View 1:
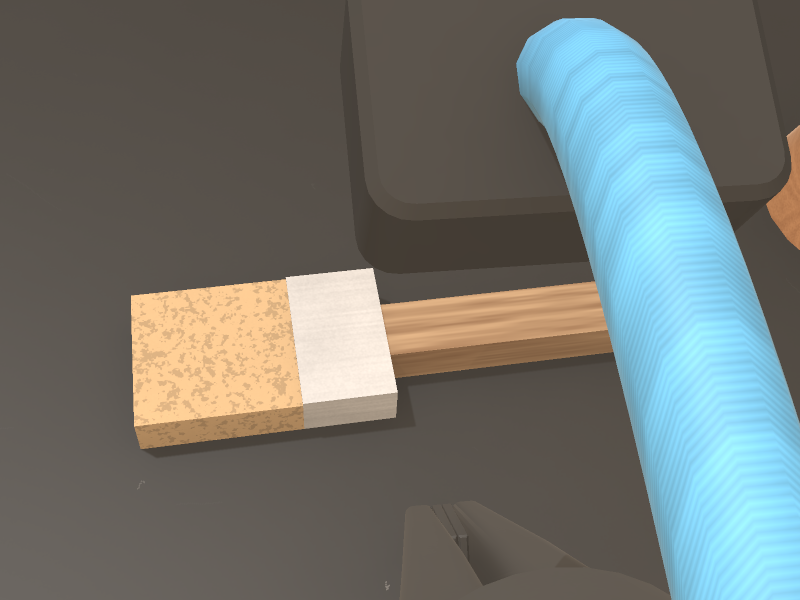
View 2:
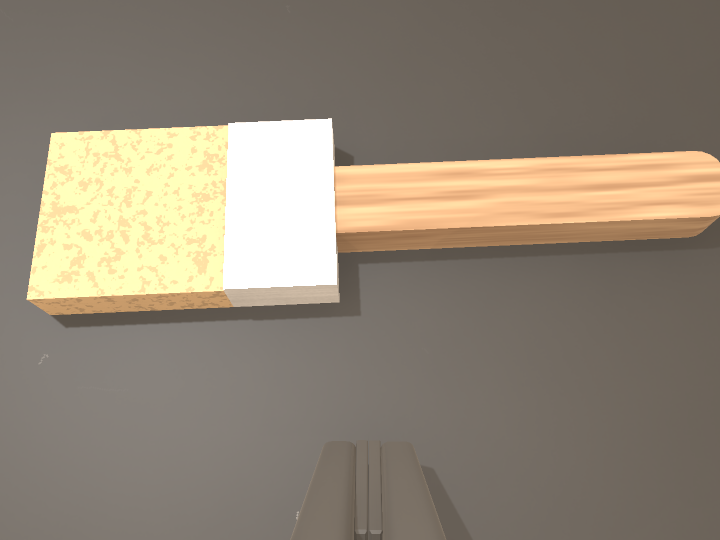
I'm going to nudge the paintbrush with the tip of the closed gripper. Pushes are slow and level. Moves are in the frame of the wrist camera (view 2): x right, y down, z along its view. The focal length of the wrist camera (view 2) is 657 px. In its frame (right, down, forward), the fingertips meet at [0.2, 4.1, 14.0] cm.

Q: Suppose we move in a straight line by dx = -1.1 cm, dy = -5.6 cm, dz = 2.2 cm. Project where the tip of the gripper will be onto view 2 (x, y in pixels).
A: [324, 209]

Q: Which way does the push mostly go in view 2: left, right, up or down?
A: up

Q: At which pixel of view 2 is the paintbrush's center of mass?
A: [323, 210]

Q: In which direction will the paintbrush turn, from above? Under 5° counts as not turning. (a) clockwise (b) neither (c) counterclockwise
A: b

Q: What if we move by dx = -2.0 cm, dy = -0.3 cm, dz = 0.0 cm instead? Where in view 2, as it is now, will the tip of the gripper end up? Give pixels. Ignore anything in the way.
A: [273, 446]
